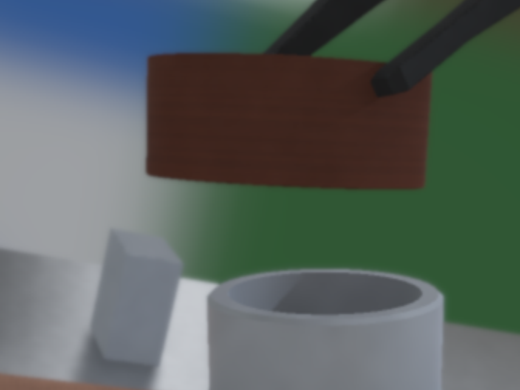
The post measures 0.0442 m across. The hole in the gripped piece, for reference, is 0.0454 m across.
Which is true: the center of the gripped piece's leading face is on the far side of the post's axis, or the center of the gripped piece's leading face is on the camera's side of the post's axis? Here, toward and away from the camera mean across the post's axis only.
Camera's side
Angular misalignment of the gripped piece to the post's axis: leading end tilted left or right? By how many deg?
Left, 3 degrees
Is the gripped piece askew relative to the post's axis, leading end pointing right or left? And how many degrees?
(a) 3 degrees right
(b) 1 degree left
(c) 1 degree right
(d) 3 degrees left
d
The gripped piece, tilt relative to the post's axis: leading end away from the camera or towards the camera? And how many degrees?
Towards, 4 degrees
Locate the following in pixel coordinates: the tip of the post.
(325, 291)
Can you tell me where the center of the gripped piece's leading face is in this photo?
(286, 180)
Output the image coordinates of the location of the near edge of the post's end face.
(327, 319)
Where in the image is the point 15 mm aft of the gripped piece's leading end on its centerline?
(289, 92)
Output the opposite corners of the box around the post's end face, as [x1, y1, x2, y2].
[211, 269, 438, 318]
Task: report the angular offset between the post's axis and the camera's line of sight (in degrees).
77 degrees
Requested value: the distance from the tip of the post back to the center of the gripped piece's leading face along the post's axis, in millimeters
21.2 mm
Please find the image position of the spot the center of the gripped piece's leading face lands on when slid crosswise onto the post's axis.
(325, 176)
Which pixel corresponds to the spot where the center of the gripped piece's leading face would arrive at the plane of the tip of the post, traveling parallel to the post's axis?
(287, 299)
